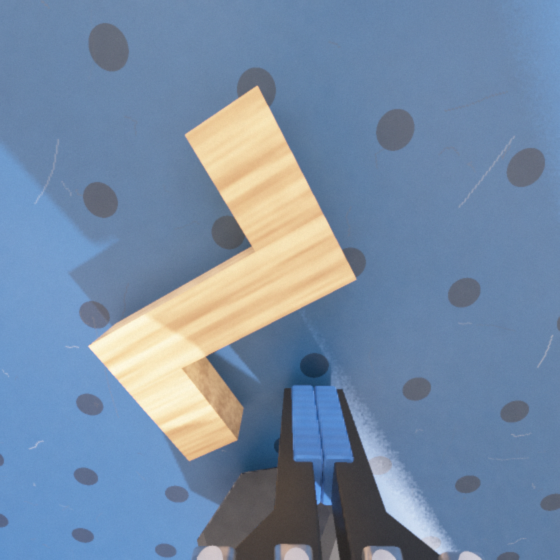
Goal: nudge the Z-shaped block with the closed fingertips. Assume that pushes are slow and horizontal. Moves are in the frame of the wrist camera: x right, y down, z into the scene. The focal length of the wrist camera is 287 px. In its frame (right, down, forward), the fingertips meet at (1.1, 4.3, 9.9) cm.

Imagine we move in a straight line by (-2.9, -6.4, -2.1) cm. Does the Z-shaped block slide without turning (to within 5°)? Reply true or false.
false

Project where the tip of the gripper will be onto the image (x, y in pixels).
(213, 203)

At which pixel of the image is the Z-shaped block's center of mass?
(221, 304)

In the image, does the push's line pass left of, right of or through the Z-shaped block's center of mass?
Right of it

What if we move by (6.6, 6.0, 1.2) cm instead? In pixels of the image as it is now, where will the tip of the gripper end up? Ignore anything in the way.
(480, 547)
